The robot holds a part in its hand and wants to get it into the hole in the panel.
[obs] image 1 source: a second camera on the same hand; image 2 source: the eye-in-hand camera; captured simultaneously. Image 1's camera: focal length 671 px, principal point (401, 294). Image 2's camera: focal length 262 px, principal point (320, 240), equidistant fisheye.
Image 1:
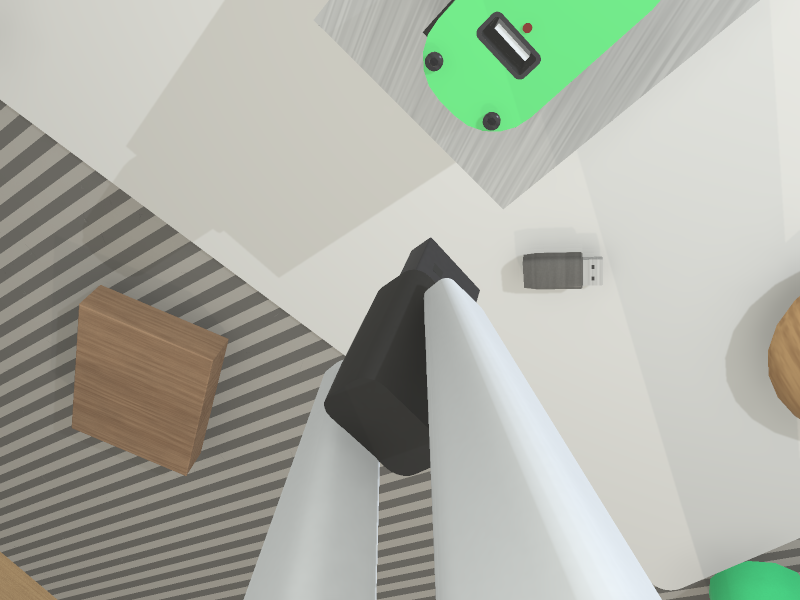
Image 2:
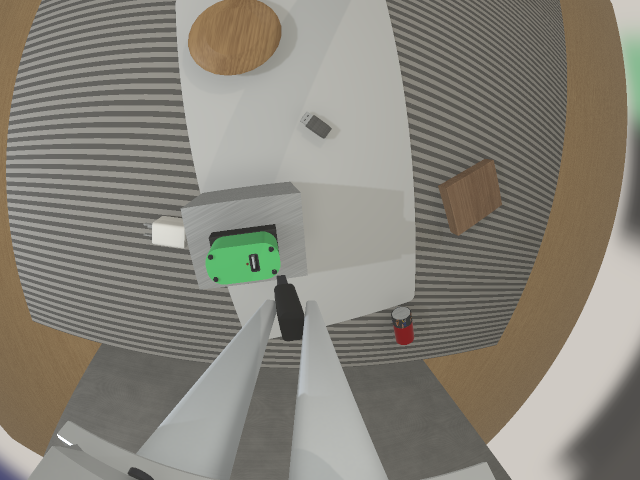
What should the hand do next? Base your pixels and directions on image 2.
Swing the part's rear end 3 degrees left, pivoting on its tip. Twist it 4 degrees counterclockwise, as seen from its rear end. Shift the part 15.7 mm left and 13.5 mm farther from the camera. Then guide it straight in.
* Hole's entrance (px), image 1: (508, 46)
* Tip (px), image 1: (446, 270)
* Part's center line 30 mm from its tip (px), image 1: (396, 399)
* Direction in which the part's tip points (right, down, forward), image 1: [0.25, -0.56, 0.79]
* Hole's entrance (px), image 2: (254, 263)
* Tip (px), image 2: (281, 285)
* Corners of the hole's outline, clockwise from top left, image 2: (249, 255), (256, 254), (259, 270), (252, 271)
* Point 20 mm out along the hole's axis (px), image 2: (254, 275)
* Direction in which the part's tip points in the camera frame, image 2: [-0.26, -0.32, 0.91]
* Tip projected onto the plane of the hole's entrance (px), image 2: (275, 245)
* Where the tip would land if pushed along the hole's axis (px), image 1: (489, 137)
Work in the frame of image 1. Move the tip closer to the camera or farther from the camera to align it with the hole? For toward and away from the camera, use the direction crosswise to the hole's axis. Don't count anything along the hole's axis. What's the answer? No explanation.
Closer
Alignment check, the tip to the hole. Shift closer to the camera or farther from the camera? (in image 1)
Closer
